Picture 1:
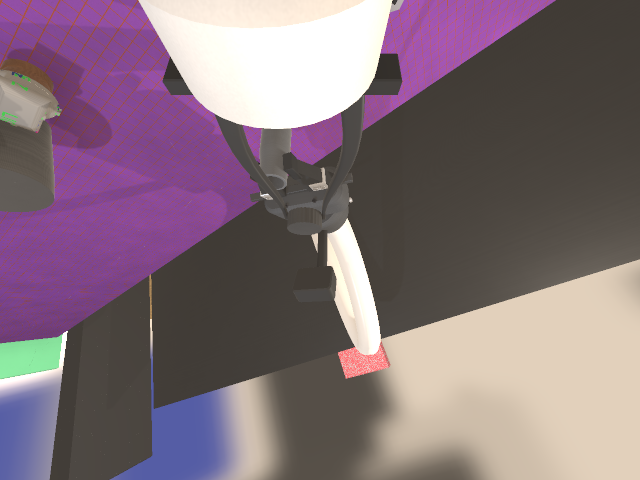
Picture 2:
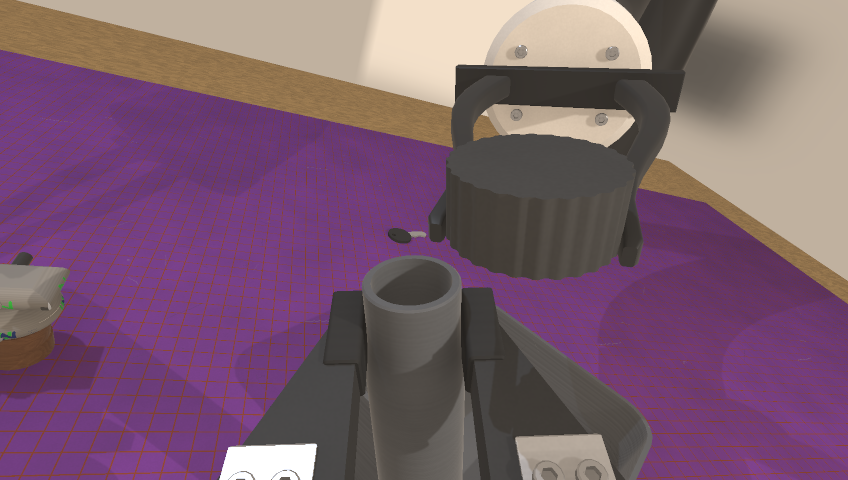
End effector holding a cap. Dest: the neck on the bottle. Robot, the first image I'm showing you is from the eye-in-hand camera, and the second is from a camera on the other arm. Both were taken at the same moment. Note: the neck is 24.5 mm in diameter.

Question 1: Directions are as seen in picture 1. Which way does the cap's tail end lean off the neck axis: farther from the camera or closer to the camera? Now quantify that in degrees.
0 deg
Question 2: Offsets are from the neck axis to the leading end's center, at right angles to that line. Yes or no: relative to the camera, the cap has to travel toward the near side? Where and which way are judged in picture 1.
Yes
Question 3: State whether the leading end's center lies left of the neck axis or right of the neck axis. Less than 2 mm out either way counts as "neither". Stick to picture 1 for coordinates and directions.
right
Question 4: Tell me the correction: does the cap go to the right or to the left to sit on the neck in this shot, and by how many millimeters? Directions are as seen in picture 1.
To the left, 29.4 millimeters
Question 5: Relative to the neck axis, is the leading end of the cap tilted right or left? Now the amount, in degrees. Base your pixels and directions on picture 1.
0 deg
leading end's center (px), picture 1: (304, 215)
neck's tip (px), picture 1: (272, 183)
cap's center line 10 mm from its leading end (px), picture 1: (304, 225)
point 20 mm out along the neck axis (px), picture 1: (271, 203)
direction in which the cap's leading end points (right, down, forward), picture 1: [0.00, -0.94, 0.33]
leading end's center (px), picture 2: (529, 232)
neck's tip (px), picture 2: (411, 280)
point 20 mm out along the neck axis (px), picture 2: (408, 206)
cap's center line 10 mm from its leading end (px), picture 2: (535, 180)
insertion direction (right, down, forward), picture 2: [0.03, 0.86, 0.50]
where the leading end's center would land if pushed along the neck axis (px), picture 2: (519, 335)
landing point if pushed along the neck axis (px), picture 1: (305, 191)
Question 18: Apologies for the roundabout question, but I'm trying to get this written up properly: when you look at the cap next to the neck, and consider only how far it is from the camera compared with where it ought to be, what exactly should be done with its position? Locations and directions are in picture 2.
Move it farther from the camera
